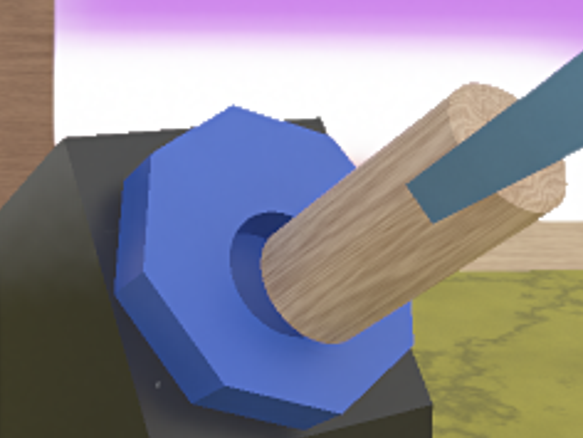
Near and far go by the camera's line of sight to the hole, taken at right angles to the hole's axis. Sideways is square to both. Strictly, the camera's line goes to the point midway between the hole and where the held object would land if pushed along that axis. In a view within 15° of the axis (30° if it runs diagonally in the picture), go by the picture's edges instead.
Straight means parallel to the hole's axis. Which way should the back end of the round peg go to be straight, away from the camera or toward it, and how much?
Toward the camera, 7 degrees.

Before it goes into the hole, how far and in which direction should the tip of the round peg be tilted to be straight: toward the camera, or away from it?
7° away from the camera

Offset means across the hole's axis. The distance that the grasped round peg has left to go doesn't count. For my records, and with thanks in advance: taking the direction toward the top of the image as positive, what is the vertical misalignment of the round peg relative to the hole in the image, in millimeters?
-5 mm

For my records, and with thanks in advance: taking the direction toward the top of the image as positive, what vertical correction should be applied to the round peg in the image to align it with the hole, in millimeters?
+5 mm

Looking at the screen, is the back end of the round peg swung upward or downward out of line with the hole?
upward

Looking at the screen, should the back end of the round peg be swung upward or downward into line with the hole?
downward

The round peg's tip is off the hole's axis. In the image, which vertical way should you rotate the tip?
Up
